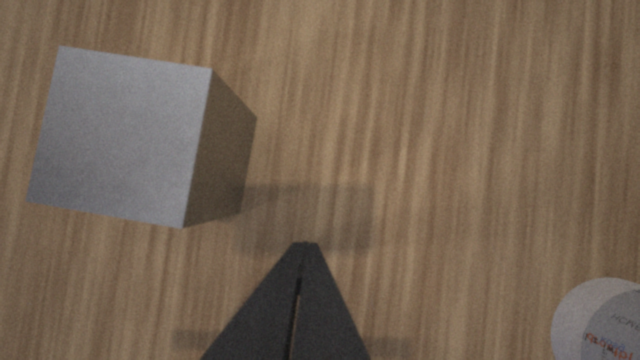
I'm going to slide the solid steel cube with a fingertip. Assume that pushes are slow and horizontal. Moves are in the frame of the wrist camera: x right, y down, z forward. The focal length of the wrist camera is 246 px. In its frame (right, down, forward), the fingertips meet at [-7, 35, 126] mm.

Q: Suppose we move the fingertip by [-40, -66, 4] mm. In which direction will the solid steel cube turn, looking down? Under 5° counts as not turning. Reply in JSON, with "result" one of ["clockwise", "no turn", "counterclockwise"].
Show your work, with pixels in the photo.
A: The push goes from [305, 248] to [230, 121].
In the photo, it goes mostly up.
The center of mass is at [170, 148]. Projected to the push's height, it's at [195, 155].
The push's line passes right of the center of mass.
Pushing up, right of the center of mass, turns it counterclockwise.
Answer: {"result": "counterclockwise"}
